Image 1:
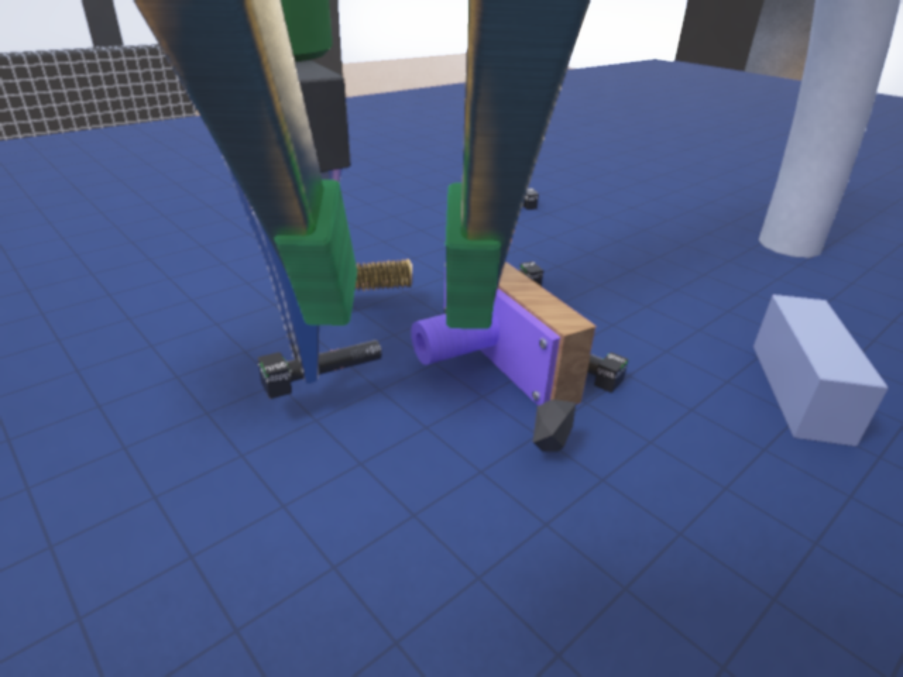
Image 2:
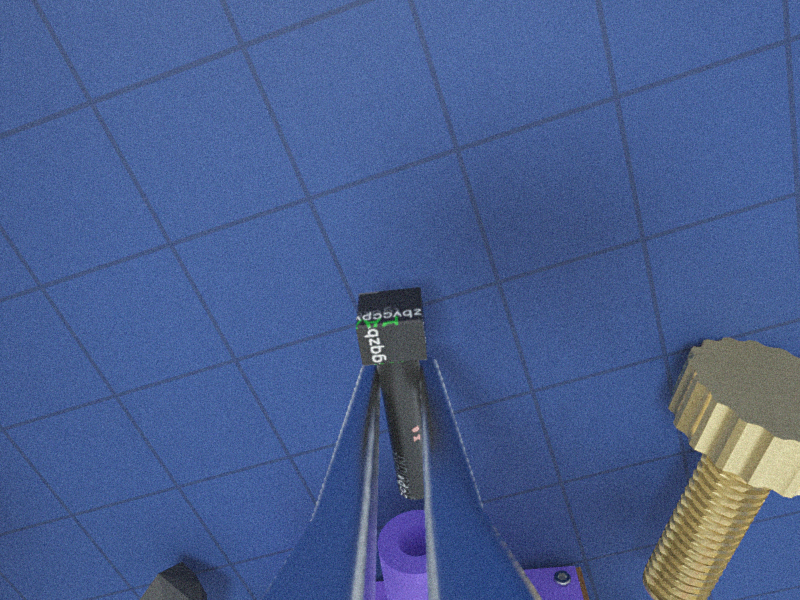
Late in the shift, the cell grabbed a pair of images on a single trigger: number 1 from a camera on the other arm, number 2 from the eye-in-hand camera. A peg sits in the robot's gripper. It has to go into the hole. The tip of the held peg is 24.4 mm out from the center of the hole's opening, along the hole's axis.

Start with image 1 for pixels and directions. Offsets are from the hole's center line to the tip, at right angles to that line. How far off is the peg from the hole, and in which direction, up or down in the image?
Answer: 2.8 mm up
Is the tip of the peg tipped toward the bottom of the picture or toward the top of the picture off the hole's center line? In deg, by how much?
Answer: 1° down
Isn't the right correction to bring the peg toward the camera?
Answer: Yes
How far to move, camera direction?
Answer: 0.7 mm toward the camera.
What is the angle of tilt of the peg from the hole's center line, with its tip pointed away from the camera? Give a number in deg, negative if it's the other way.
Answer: +1
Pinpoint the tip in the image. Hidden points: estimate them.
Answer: (377, 349)
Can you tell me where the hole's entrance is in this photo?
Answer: (420, 343)
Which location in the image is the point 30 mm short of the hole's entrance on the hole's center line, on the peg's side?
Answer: (369, 357)
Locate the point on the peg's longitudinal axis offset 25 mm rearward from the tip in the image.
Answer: (332, 360)
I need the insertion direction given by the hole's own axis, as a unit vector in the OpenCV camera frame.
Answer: [0.87, -0.24, 0.43]
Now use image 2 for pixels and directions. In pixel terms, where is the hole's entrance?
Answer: (417, 540)
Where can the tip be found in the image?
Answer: (416, 485)
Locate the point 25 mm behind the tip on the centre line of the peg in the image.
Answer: (406, 418)
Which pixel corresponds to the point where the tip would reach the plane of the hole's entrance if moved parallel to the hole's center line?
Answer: (425, 544)
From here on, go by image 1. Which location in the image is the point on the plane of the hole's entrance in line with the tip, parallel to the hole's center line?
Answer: (419, 338)
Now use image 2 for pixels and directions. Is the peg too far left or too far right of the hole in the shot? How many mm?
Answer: Right, 2.1 mm
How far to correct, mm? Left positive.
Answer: 2.1 mm
